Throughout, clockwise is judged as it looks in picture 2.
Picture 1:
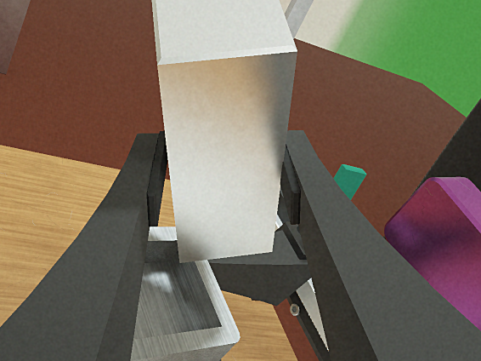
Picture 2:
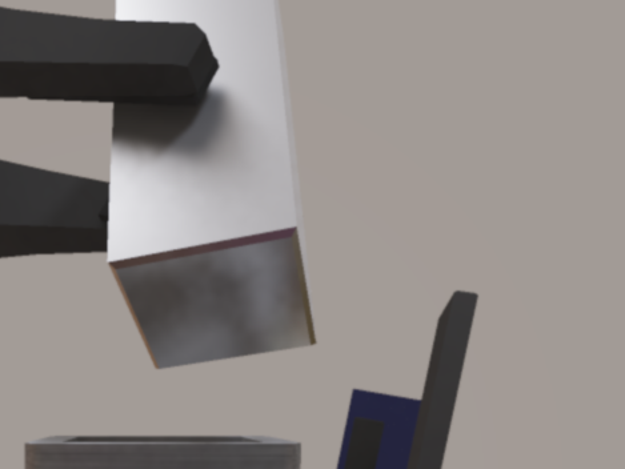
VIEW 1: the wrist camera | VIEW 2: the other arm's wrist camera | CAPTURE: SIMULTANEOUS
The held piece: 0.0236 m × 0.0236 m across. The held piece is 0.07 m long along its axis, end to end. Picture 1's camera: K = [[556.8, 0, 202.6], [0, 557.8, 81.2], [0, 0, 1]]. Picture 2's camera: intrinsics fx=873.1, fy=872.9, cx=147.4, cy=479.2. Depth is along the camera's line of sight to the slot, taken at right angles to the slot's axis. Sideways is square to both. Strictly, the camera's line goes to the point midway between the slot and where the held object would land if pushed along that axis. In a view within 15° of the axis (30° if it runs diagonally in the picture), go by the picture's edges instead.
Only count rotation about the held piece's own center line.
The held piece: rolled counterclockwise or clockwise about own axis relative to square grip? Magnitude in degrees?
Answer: Clockwise, 6.4°
